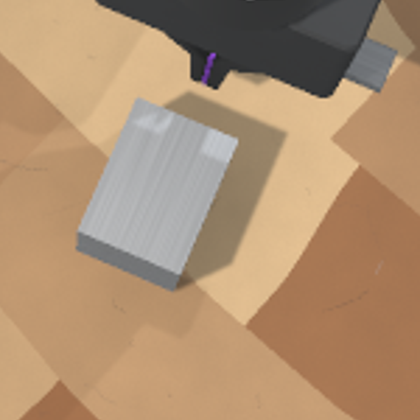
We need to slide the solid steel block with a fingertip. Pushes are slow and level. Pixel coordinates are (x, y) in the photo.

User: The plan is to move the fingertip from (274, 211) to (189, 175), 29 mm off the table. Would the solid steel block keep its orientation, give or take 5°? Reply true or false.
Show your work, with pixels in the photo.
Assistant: In the photo, it goes mostly left.
The center of mass is at (155, 196). Projected to the push's height, it's at (157, 189).
The push's line passes above the center of mass.
Pushing left, above the center of mass, turns it counterclockwise.
Answer: false
